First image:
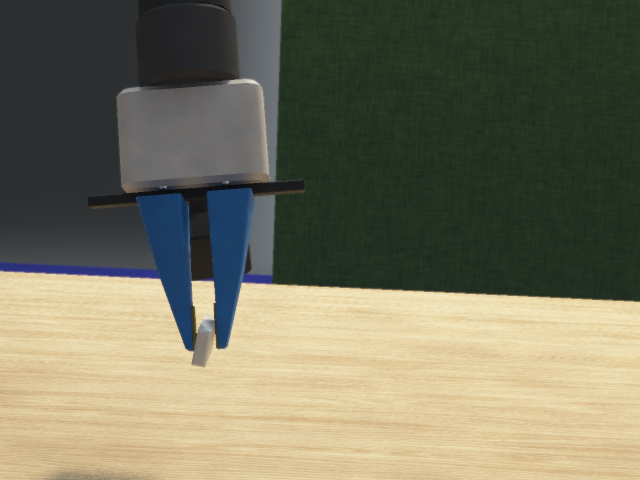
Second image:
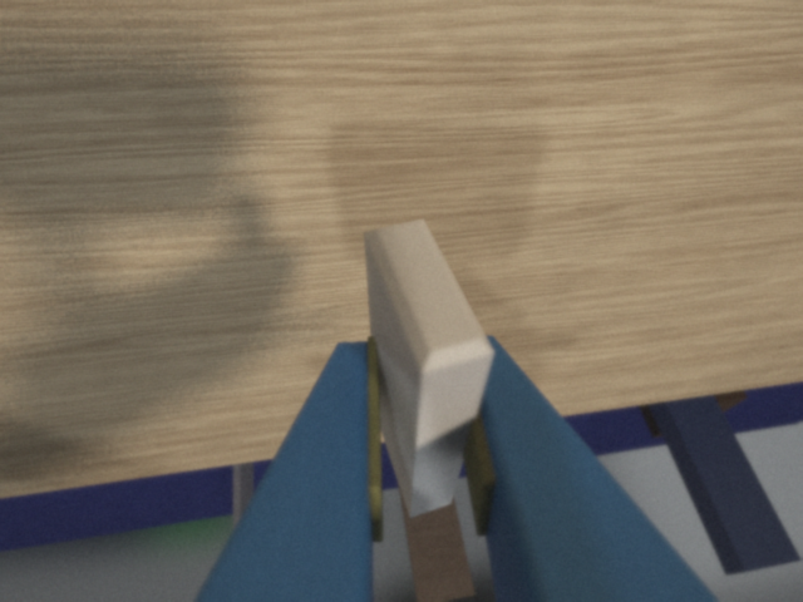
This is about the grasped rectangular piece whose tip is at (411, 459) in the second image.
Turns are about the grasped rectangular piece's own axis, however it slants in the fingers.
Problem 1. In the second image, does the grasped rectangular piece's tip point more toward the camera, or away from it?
away

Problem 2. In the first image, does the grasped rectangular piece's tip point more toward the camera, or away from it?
toward

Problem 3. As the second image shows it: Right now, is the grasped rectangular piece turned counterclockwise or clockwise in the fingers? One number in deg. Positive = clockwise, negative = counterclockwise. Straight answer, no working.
-16

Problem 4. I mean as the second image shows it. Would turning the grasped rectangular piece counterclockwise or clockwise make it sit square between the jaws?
clockwise

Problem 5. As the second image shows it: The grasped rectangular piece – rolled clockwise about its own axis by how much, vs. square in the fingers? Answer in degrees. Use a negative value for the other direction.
-16

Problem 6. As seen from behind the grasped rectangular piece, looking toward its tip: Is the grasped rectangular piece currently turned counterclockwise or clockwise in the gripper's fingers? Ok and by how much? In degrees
counterclockwise, 16 deg
